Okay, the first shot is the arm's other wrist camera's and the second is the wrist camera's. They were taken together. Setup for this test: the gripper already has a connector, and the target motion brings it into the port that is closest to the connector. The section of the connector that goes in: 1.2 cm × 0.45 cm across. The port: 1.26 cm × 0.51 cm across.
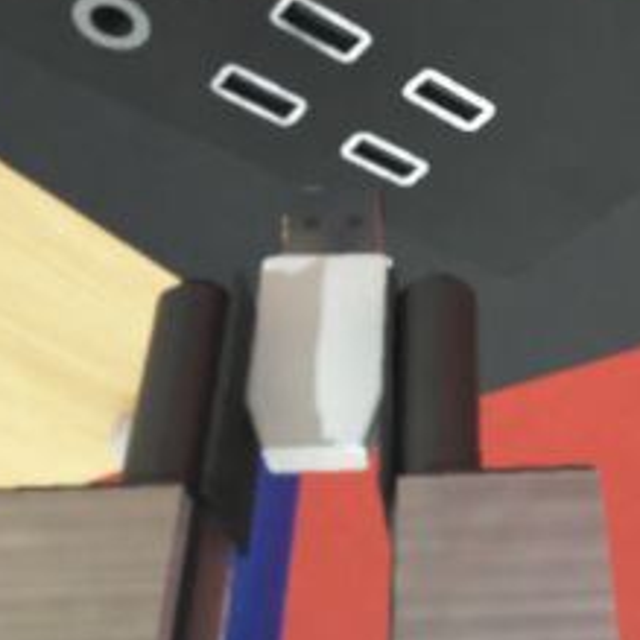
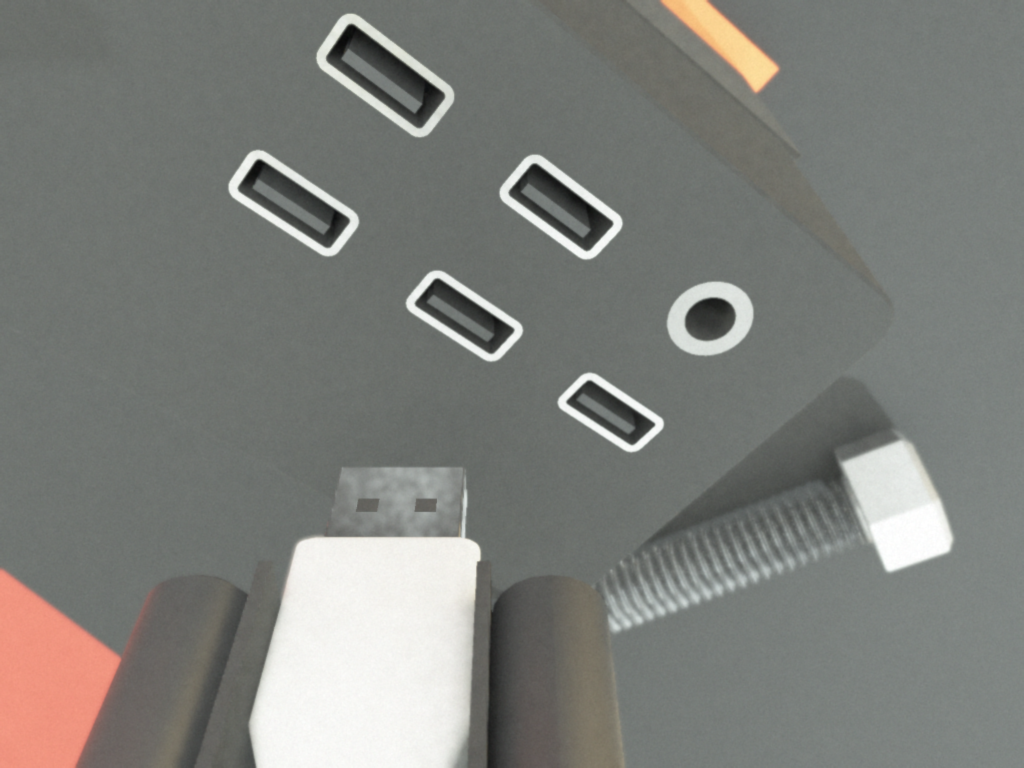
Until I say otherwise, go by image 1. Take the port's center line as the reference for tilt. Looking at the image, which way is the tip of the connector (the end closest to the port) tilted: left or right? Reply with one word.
left

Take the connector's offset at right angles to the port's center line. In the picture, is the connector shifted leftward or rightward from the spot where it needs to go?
It's shifted rightward.

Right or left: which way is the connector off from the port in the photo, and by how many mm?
Right, 5.5 mm

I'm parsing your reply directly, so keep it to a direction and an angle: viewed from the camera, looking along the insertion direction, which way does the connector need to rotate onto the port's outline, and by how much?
clockwise 39°

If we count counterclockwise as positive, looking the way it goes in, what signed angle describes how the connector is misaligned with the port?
39°

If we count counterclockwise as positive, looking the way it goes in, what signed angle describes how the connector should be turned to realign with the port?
-39°
